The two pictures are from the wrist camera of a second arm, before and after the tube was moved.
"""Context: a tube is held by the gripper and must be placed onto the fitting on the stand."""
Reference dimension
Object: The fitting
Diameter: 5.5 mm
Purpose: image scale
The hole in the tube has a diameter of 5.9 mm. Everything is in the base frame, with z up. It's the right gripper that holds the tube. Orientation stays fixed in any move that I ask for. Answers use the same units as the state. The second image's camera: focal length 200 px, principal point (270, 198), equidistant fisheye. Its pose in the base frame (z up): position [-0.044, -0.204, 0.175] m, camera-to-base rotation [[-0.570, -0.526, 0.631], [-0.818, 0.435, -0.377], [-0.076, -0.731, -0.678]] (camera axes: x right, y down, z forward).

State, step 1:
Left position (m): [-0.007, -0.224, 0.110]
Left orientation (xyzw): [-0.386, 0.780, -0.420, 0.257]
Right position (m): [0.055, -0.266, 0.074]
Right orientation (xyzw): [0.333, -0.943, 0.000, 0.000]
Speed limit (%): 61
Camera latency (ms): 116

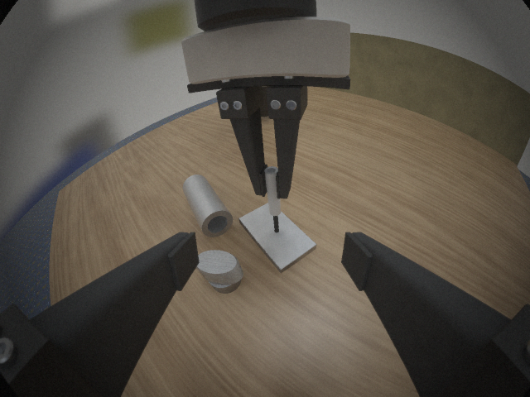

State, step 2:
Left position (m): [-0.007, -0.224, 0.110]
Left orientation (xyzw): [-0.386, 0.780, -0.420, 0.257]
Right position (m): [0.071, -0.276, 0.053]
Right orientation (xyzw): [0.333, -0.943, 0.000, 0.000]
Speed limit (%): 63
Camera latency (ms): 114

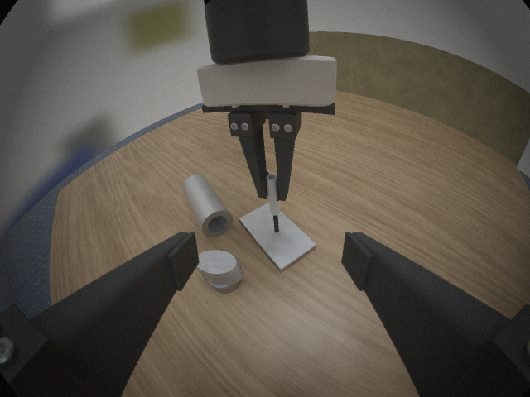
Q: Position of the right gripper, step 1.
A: [0.055, -0.266, 0.074]
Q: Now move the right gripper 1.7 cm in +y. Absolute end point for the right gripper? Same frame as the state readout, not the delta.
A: [0.071, -0.259, 0.053]
